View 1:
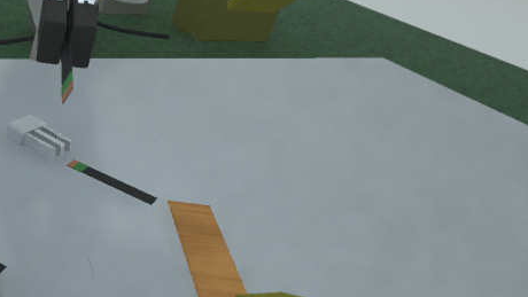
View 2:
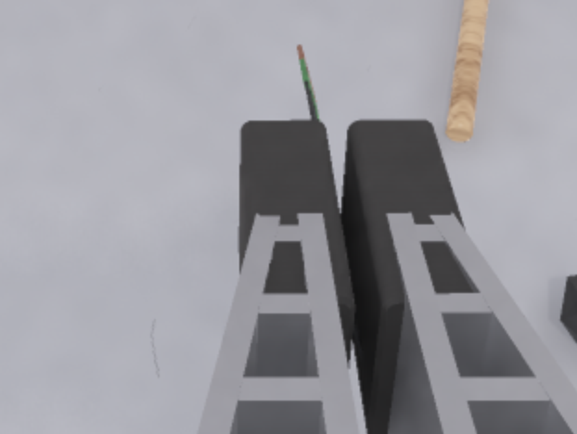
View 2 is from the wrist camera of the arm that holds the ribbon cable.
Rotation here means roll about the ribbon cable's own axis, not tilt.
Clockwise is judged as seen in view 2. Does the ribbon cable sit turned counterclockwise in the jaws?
Yes
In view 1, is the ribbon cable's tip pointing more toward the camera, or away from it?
Toward
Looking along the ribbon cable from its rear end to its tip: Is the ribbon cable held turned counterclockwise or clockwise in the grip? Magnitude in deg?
Counterclockwise, 16°
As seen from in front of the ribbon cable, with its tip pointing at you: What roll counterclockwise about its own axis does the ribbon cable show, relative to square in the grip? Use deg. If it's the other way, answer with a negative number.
-16
